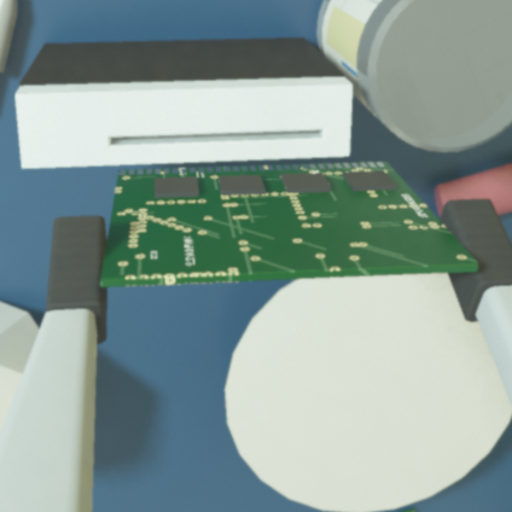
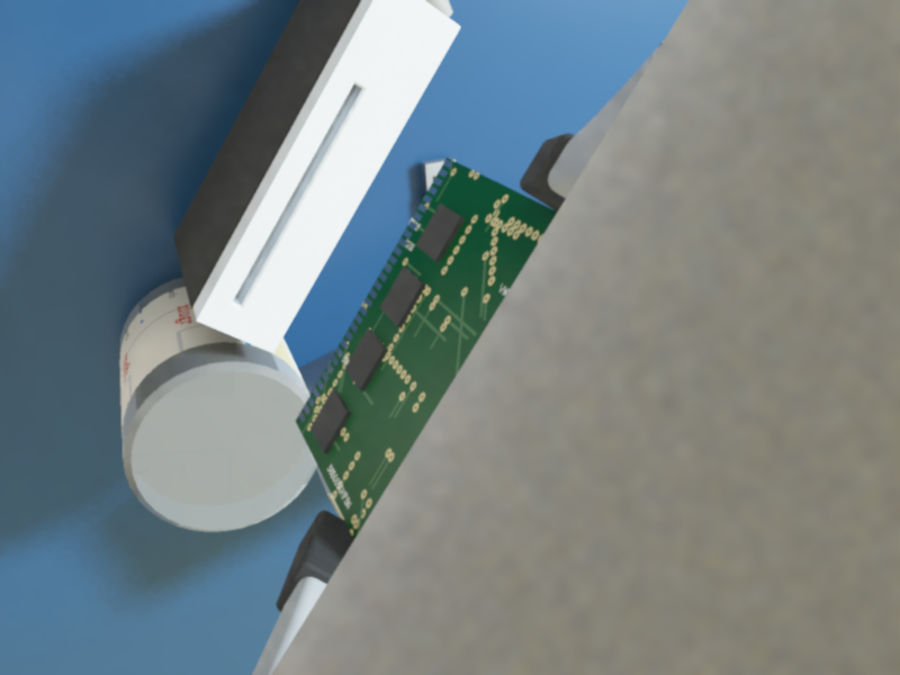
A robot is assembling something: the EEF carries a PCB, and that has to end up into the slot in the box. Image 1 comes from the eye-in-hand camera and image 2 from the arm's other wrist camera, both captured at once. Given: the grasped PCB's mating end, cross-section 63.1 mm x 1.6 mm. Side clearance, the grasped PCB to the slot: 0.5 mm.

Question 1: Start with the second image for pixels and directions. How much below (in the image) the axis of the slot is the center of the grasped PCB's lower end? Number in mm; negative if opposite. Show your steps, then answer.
Leading end at [371, 293], slot at [296, 198]
Gap along the axis ≈ 52.4 mm
Pushed straight in, it lands at [316, 225]
Its miss has a component of 29.4 px down in the image
Scale that way ≈ 3.79 px/mm
Offset = 29.4 / 3.79 = 7.8 mm
Answer: 7.8
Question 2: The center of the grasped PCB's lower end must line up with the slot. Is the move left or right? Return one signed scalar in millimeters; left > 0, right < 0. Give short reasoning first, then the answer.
Leading end at [371, 293], slot at [296, 198]
Gap along the axis ≈ 52.4 mm
Pushed straight in, it lands at [316, 225]
Its miss has a component of 18.7 px right
Scale that way ≈ 3.87 px/mm
Offset = 18.7 / 3.87 = 4.8 mm
Answer: 4.8
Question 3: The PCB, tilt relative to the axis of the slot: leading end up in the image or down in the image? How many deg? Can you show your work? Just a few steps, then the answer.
Leading end at [371, 293]
30 mm back along its center line: [424, 350]
If it were straight, that would be at [418, 351]
The difference has a component of 0.8 px up in the image
At about 5.17 px/mm, that's 0.8 / 5.17 = 0.2 mm
Its rear end leans asin(0.2 / 30) = 0° that way
Answer: 0°
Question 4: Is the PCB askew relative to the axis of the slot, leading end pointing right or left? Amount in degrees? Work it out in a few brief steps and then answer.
Leading end at [371, 293]
30 mm back along its center line: [424, 350]
If it were straight, that would be at [418, 351]
The difference has a component of 5.6 px right
At about 5.47 px/mm, that's 5.6 / 5.47 = 1.0 mm
Its rear end leans asin(1.0 / 30) = 2° that way, so its leading end points left
Answer: Left, 2°
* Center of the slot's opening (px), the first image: [218, 138]
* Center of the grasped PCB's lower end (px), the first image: [254, 168]
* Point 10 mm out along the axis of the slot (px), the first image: [221, 148]
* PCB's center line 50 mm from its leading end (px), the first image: [285, 255]
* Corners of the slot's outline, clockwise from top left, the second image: [354, 84], [362, 89], [241, 306], [232, 302]
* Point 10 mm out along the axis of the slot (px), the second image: [304, 208]
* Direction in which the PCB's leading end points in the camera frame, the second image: [-0.39, -0.37, 0.85]
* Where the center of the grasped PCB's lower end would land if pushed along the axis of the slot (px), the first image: [230, 111]
